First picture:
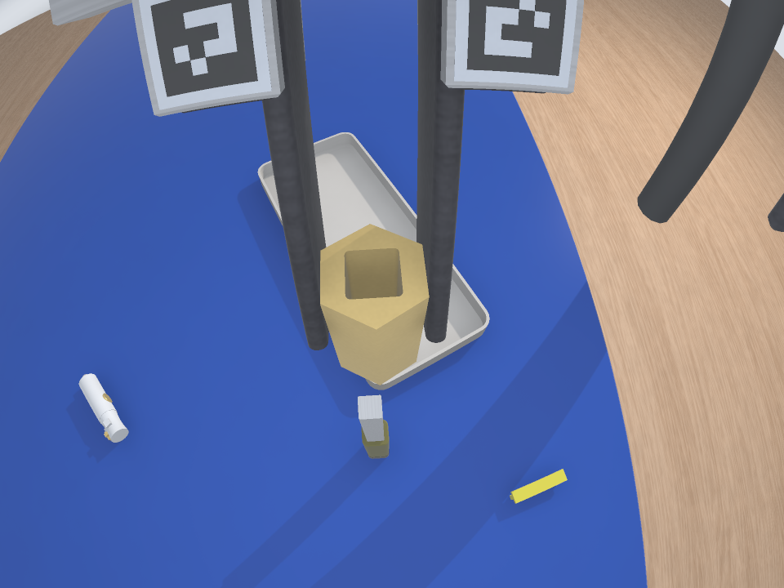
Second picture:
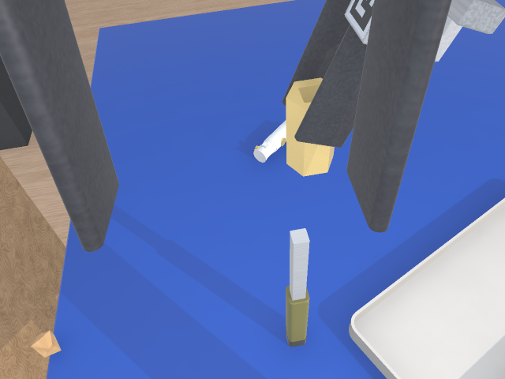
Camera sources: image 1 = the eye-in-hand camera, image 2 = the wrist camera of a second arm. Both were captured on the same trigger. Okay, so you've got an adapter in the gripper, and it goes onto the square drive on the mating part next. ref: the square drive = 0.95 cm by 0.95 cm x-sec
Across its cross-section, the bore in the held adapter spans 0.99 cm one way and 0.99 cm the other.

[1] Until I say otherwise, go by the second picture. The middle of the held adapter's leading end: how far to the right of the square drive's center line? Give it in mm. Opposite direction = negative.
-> 3.3

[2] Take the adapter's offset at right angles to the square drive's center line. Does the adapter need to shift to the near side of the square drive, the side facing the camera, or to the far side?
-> far

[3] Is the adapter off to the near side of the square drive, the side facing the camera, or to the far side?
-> near
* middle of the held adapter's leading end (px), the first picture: [377, 344]
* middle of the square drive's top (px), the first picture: [370, 407]
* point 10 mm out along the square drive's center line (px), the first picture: [368, 401]
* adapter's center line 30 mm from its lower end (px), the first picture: [373, 288]
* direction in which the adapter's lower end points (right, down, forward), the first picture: [-0.01, 0.46, 0.89]
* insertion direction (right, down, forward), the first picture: [-0.01, 0.46, 0.89]
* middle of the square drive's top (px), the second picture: [299, 236]
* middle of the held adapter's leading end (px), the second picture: [309, 160]
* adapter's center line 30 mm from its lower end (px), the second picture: [313, 105]
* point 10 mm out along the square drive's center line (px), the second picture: [300, 225]
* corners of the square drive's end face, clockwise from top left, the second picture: [289, 230], [305, 228], [309, 241], [293, 244]
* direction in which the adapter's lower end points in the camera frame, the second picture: [0.06, 0.66, 0.75]
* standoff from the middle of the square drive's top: 64.8 mm
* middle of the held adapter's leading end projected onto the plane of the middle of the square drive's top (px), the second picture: [305, 241]
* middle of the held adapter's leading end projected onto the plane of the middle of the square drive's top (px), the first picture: [381, 401]
